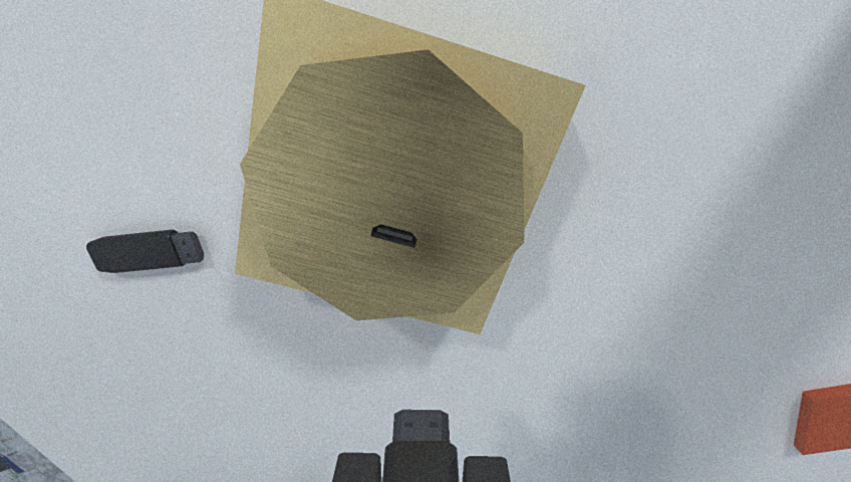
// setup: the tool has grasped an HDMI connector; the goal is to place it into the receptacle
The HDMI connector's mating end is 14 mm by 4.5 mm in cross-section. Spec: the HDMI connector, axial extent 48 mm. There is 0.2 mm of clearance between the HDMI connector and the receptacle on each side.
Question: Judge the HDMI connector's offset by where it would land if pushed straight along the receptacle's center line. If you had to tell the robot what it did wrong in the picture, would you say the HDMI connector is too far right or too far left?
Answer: I'd say it's too far right.
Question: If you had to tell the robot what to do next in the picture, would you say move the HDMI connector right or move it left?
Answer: I'd say move it left.
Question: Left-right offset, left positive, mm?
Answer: -12.5 mm
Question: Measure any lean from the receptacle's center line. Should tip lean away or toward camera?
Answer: away
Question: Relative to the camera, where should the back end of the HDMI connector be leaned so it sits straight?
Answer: Toward the camera
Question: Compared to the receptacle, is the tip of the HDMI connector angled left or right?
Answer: Left.
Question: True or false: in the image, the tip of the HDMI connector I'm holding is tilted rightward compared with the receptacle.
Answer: False
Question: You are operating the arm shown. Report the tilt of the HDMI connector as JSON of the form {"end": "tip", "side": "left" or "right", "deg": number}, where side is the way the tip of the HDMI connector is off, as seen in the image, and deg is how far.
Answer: {"end": "tip", "side": "left", "deg": 2}
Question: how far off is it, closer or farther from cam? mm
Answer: farther, 31.8 mm
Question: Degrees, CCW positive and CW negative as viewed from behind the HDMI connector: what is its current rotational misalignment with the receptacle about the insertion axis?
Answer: 15°
